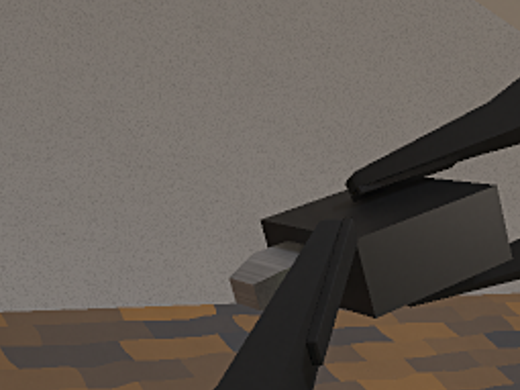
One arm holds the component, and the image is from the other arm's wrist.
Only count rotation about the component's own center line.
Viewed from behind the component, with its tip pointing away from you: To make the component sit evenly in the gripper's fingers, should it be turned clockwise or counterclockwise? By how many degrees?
28 deg clockwise
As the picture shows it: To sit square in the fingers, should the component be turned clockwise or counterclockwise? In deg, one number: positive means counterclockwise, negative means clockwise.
28
